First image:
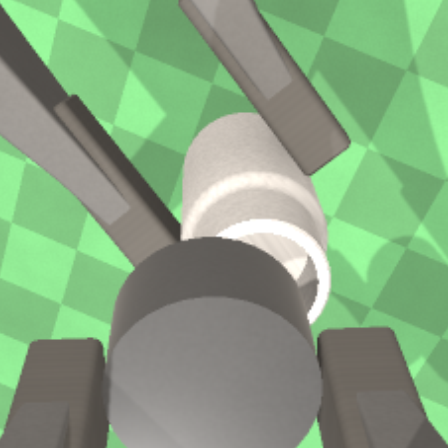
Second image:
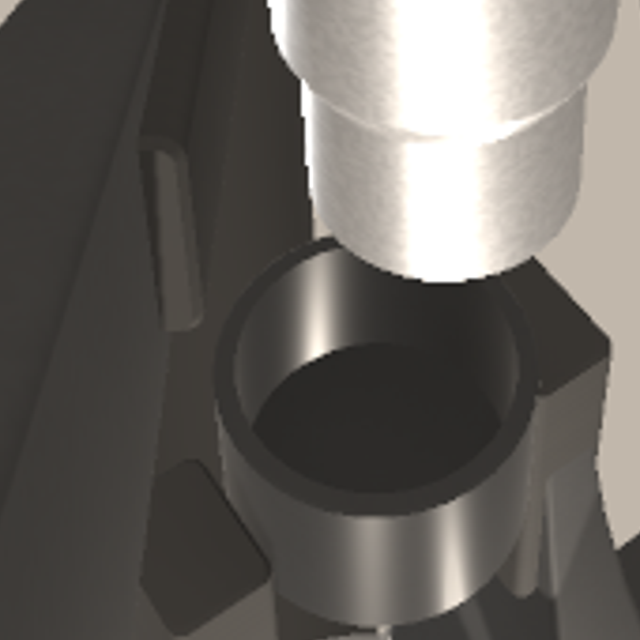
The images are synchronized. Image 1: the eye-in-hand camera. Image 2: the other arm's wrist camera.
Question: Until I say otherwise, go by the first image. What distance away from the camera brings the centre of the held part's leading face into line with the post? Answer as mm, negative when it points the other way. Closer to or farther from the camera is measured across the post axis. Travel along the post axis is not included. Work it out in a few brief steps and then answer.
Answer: The first image: leading end at (209, 325), post at (261, 286)
The second image: leading end at (376, 360), post at (444, 172)
Let g be the gap along the axis, d the offset away from the first image's camera, and s the offset to the right in the first image
s ≈ -7.9 mm
In the first image it looks 4.1 mm out along the axis: 0.41 g + 0.91 d + 0.06 s = 4.1
In the second image it looks 14.9 mm out along the axis: 0.65 g - 0.64 d - 0.41 s = 14.9
Solving: g = 15.9 mm, d = -2.1 mm
So: 2.1

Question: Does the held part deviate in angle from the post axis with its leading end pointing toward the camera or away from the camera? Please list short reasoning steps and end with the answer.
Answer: If it were straight, the held part would be seen about 26° from end-on
It's seen about 29° from end-on
Its back end leans 29 - 26 = 3° away from the camera, so its leading end points toward the camera
So: Toward

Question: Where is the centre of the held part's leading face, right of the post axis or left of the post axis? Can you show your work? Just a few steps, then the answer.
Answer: Leading end at (209, 325), post at (261, 286)
Gap along the axis ≈ 15.8 mm
Pushed straight on, it lands at (207, 279)
Its miss has a component of 52.6 px left
Scale that way ≈ 6.62 px/mm
Offset = 52.6 / 6.62 = 7.9 mm
So: Left

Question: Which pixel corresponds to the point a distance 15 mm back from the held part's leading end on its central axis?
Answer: (211, 384)

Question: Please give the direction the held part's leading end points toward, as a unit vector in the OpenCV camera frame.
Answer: [0.03, -0.53, 0.85]

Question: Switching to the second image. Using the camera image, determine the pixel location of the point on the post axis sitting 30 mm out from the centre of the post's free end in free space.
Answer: (445, 398)

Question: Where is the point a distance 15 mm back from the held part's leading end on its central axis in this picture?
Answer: (377, 460)

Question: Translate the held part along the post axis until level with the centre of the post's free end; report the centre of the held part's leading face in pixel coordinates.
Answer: (370, 234)
